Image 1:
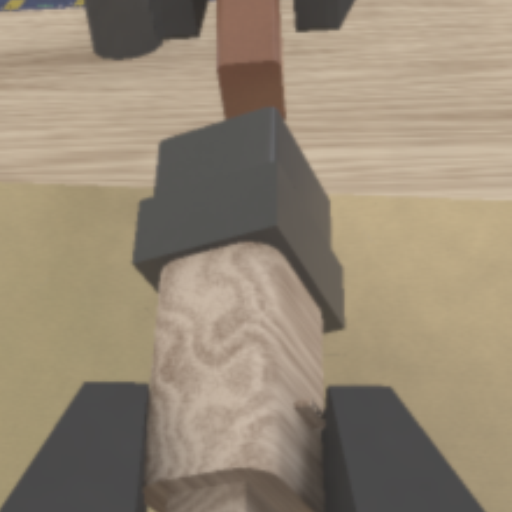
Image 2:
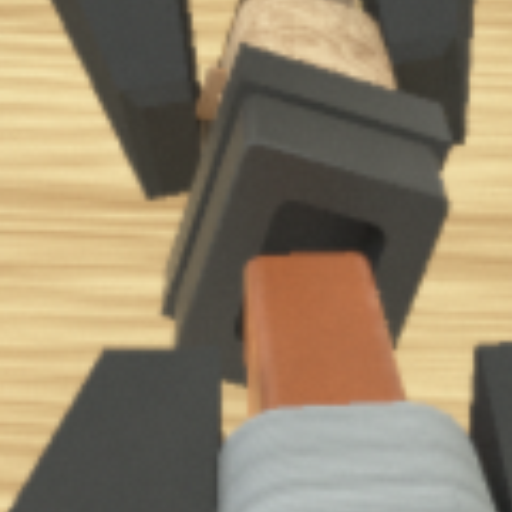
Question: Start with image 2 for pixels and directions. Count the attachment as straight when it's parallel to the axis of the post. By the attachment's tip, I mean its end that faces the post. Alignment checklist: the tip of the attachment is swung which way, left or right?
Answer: left
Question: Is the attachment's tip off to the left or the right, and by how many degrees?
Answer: The left, 3°
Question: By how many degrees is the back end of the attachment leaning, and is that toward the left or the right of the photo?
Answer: 3°, toward the right.
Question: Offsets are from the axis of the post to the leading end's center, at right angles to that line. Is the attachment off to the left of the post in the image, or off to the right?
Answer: It's off to the right.
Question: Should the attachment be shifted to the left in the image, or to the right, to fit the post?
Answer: It should be shifted to the left.
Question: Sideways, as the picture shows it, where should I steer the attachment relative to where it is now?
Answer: Further left
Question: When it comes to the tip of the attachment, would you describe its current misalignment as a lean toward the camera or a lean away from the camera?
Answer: Away
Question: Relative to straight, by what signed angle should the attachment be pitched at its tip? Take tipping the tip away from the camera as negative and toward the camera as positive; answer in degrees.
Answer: +3°
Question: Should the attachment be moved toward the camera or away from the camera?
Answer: toward the camera
